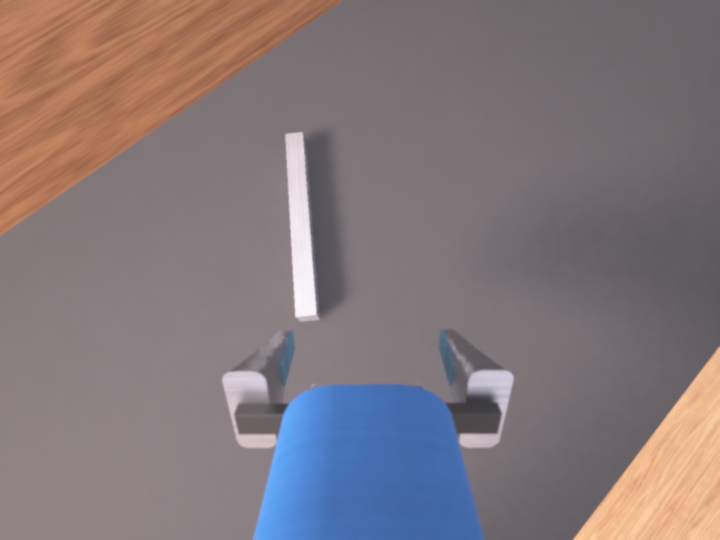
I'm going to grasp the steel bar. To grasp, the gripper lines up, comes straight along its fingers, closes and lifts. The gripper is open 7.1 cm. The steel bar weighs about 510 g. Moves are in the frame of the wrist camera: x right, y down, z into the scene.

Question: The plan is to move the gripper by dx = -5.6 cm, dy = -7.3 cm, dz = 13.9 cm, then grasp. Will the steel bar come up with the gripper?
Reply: Yes.

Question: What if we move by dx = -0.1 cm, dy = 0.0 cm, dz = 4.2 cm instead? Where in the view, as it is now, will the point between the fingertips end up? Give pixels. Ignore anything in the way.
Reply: (364, 325)

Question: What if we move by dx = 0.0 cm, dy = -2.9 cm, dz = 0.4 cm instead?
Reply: (366, 279)

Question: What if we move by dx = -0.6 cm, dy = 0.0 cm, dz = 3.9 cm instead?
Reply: (355, 326)

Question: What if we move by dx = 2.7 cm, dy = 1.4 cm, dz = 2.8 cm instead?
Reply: (413, 353)
